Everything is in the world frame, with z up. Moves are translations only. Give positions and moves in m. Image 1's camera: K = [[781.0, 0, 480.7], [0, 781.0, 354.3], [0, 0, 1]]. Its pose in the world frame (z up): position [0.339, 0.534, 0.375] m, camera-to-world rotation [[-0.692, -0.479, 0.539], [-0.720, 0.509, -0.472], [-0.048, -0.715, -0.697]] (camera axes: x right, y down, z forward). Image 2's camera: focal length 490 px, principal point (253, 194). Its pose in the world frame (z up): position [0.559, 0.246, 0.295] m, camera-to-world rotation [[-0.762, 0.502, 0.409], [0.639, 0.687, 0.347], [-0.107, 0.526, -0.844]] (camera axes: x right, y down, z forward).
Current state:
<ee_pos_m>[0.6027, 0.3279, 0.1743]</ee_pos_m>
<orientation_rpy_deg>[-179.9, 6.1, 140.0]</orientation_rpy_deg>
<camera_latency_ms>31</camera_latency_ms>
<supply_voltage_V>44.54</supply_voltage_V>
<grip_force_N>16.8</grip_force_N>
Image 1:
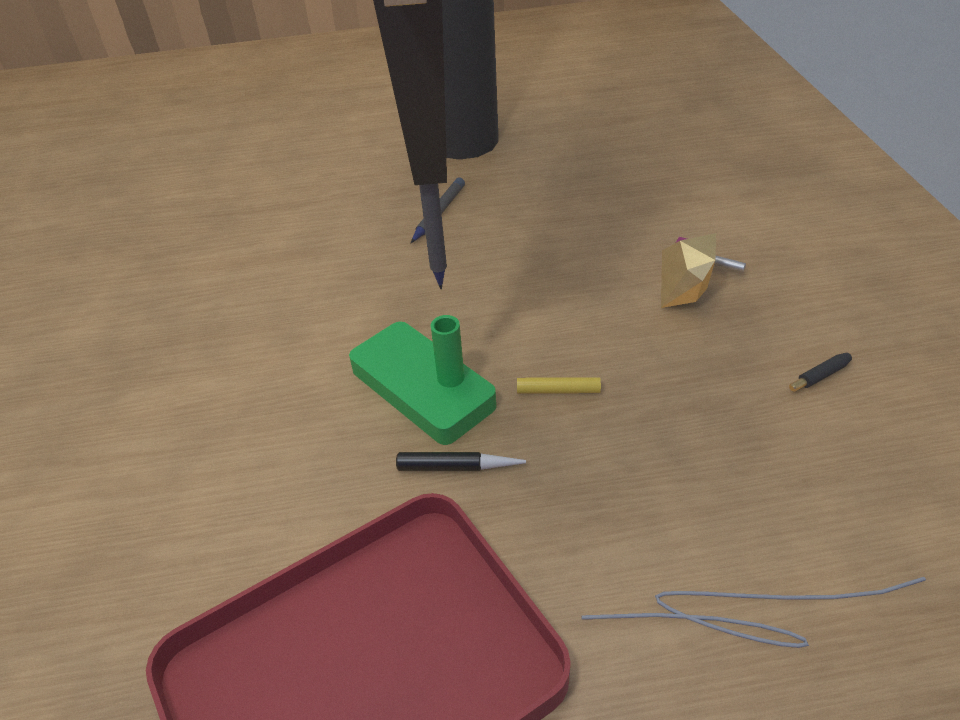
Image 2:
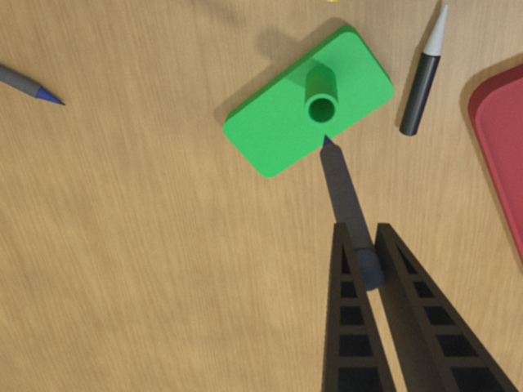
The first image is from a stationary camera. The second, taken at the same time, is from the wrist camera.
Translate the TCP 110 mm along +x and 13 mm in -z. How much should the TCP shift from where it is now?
[0.1100, 0.0000, -0.0130]

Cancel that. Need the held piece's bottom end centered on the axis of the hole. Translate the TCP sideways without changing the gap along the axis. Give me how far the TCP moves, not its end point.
[0.0010, -0.0010, 0.0000]
